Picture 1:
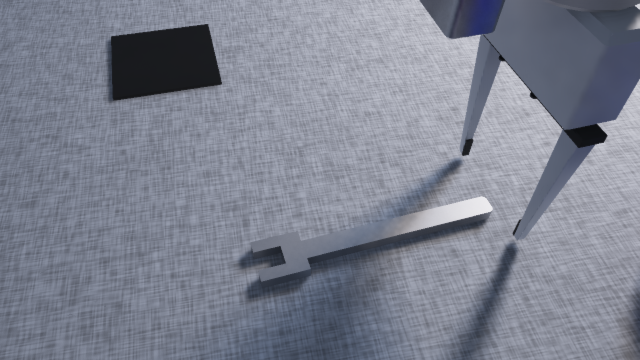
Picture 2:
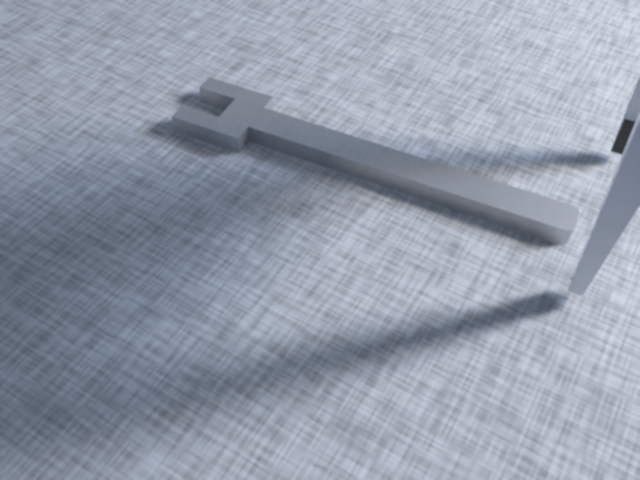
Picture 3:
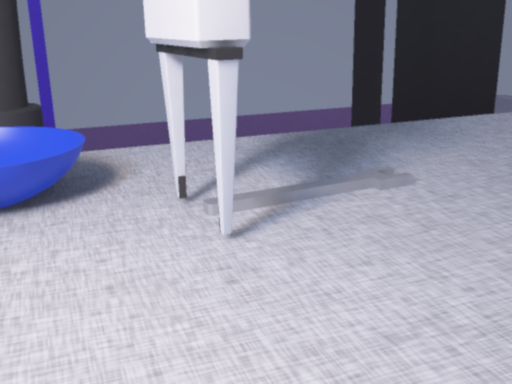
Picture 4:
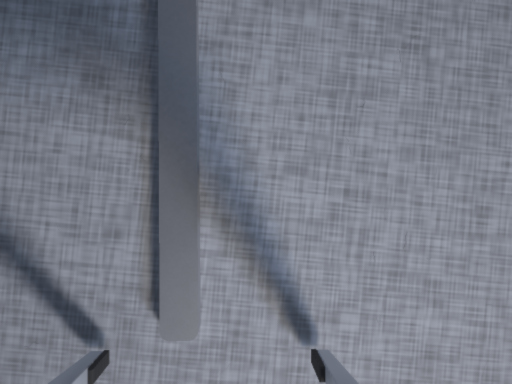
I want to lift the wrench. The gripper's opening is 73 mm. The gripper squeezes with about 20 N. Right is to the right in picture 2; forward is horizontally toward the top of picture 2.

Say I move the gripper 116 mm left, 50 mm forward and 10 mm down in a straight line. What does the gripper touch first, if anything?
The table
